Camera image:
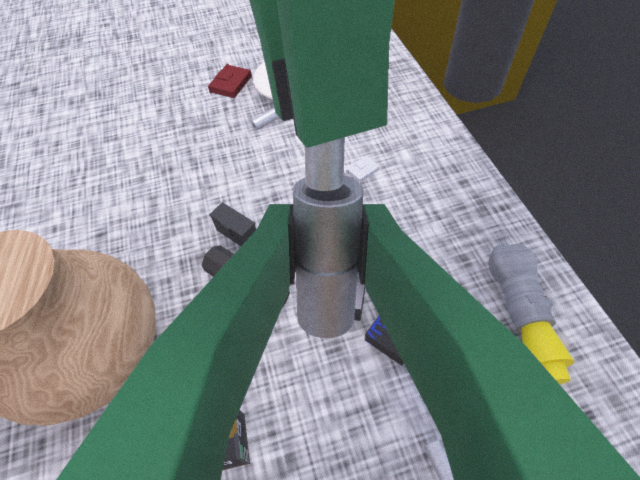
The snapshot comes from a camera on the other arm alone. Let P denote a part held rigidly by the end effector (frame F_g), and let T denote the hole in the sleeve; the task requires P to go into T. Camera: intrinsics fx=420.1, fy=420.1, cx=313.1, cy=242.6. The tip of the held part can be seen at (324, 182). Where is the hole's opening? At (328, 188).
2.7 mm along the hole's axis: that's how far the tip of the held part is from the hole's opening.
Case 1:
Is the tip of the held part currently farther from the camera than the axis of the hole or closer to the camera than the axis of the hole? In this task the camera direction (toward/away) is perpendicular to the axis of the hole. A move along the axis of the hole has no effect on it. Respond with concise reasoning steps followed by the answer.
Leading end at (324, 182), hole at (328, 188)
Gap along the axis ≈ 2.7 mm
Pushed straight in, it lands at (324, 190)
Its miss has a component of 2.5 px closer to the camera
Scale that way ≈ 1.63 px/mm
Offset = 2.5 / 1.63 = 1.5 mm
Final answer: Closer
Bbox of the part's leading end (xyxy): [305, 174, 343, 190]
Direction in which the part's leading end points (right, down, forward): [0.01, 0.83, 0.56]
